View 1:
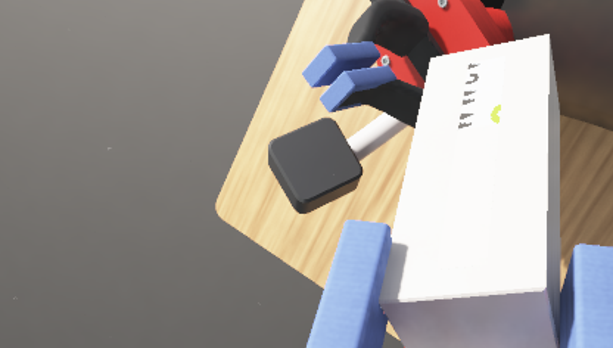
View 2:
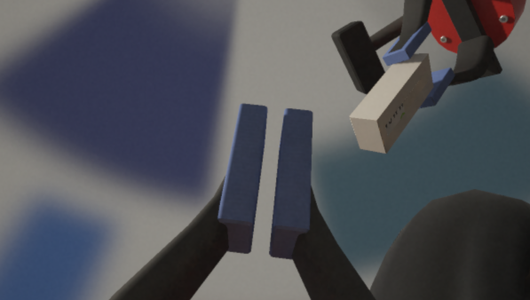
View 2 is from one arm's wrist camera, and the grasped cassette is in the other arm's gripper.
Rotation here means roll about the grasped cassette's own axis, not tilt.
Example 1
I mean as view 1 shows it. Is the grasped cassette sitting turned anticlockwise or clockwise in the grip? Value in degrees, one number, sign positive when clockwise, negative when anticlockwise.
-17
